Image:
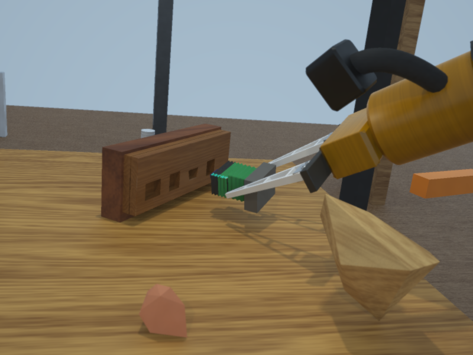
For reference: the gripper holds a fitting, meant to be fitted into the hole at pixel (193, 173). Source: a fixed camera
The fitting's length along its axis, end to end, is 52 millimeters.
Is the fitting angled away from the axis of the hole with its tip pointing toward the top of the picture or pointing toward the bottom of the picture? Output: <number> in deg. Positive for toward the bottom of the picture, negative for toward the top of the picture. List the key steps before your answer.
Tip at [213, 175]
30 mm back along its center line: [243, 182]
If it were straight, that would be at [243, 182]
The difference has a component of 0.0 px toward the bottom of the picture
At about 1.15 px/mm, that's 0.0 / 1.15 = 0.0 mm
Its back end leans asin(0.0 / 30) = 0° that way
Final answer: 0
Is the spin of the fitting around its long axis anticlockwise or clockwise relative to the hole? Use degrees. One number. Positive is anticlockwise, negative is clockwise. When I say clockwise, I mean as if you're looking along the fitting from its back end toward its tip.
13
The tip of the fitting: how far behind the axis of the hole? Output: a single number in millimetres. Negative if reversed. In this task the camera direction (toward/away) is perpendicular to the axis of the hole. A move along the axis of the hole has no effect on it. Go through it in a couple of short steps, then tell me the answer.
Tip at [213, 175], hole at [193, 173]
Gap along the axis ≈ 27.7 mm
Pushed straight in, it lands at [187, 168]
Its miss has a component of 7.0 px toward the viewer
Scale that way ≈ 0.54 px/mm
Offset = 7.0 / 0.54 = 13.0 mm
Final answer: -13.0
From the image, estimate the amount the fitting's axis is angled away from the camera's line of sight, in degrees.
62 degrees
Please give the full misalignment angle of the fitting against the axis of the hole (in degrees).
0 degrees
